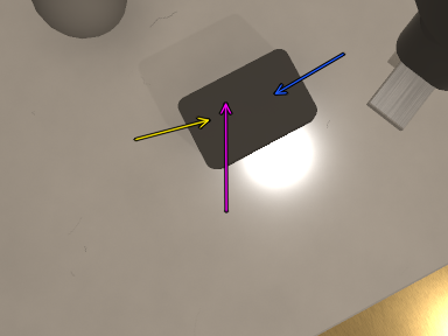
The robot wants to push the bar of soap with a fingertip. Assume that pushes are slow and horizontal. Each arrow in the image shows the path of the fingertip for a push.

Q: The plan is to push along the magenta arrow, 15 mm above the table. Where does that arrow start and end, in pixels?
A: From [226, 211] to [225, 104]

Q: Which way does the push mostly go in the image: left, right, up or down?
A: up

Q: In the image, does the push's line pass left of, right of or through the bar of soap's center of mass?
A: Left of it

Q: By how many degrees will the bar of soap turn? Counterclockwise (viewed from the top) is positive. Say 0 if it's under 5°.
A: -46
